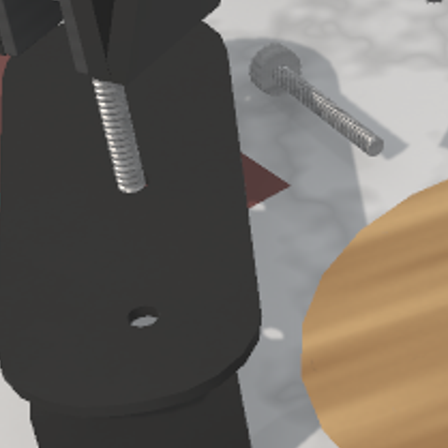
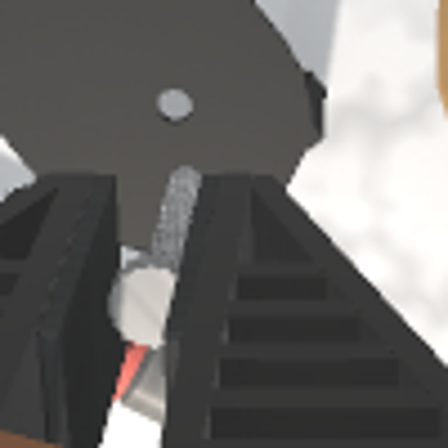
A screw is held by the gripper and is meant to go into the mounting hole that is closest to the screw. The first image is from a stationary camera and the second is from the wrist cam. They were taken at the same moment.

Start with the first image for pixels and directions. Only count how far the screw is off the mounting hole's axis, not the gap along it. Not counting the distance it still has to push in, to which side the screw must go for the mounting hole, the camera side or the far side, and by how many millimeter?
To the far side, 2 mm.
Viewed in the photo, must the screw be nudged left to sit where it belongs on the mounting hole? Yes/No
Yes
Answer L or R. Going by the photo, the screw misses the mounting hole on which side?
R
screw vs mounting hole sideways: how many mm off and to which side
2 mm, right
